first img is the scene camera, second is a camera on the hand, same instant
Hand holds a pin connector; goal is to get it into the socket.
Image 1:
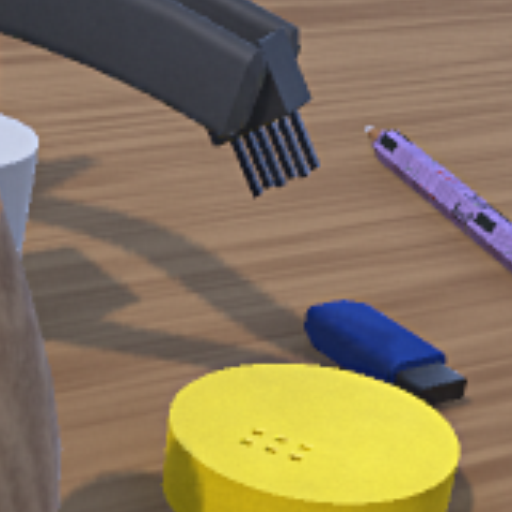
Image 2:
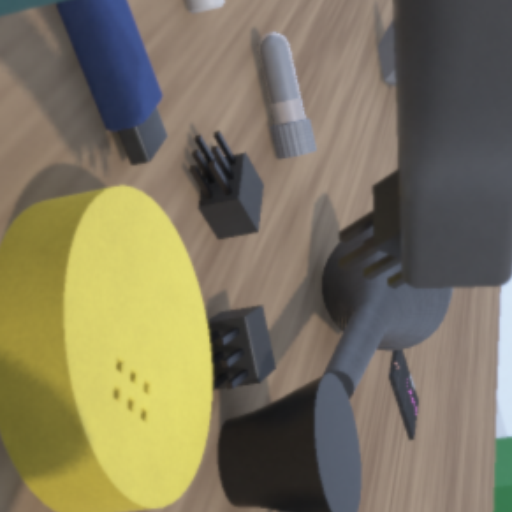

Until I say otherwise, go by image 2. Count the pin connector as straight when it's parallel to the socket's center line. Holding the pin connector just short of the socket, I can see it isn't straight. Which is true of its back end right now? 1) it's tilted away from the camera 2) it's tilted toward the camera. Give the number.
2

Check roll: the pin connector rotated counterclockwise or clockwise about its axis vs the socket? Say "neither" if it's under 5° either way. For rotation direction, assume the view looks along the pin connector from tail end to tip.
neither

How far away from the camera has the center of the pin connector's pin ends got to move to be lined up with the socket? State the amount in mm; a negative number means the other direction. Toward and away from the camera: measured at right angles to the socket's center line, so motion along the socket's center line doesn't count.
3.1

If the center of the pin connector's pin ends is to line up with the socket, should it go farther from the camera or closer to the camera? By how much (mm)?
3.1 mm farther

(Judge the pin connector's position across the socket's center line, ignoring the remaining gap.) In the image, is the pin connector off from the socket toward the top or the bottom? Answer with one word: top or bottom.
top

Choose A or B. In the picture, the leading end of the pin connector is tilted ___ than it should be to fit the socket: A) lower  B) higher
A

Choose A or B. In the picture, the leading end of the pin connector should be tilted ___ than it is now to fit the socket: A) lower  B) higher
B

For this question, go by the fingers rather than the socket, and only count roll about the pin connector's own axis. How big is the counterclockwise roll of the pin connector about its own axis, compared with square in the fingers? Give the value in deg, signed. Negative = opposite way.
0
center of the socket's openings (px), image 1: (276, 444)
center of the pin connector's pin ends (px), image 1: (287, 181)
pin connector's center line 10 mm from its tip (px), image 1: (265, 129)
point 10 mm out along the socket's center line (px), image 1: (283, 397)
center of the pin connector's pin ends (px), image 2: (366, 260)
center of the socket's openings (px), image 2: (132, 389)
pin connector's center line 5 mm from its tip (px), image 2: (386, 248)
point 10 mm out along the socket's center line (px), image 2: (185, 381)
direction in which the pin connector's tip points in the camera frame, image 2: [-0.63, 0.44, 0.64]
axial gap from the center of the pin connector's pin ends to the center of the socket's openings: 45.7 mm
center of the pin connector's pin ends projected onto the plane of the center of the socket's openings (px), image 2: (113, 304)
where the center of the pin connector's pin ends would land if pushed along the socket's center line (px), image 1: (255, 407)
